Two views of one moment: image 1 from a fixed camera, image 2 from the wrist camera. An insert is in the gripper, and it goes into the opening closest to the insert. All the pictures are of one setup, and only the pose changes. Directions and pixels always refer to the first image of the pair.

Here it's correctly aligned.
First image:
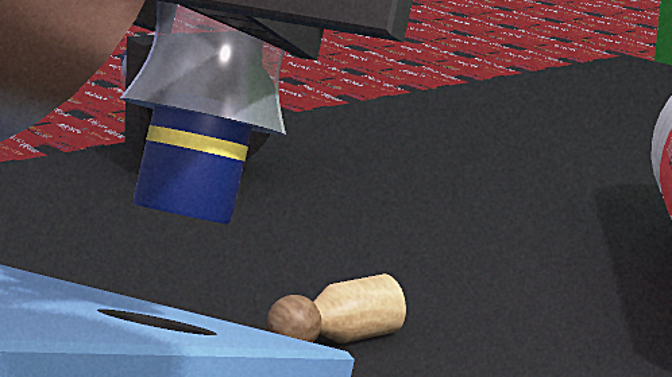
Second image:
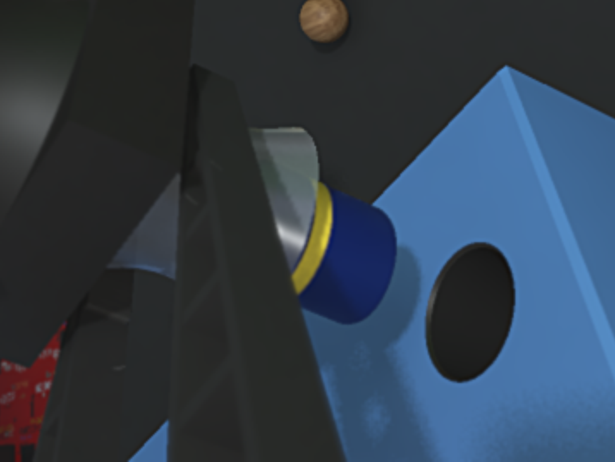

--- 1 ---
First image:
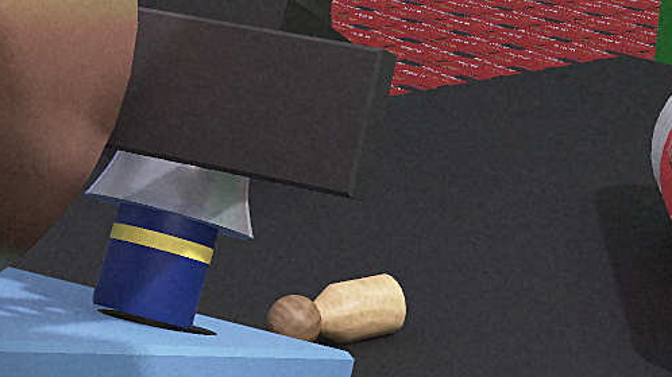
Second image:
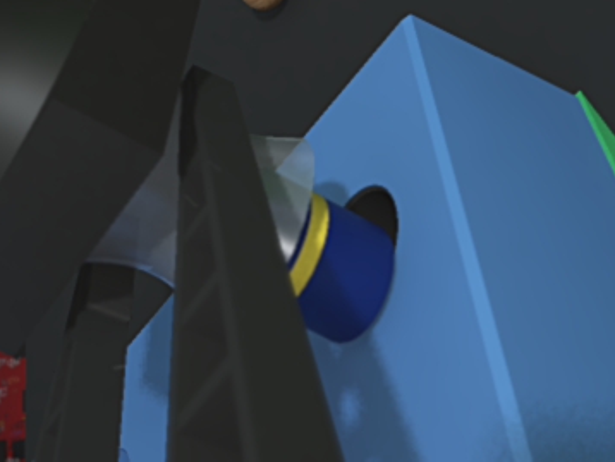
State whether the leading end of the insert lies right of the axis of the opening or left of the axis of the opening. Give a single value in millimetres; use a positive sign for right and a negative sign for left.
-3.0
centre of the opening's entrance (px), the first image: (157, 322)
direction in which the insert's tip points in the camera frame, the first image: [-0.25, 0.95, -0.17]
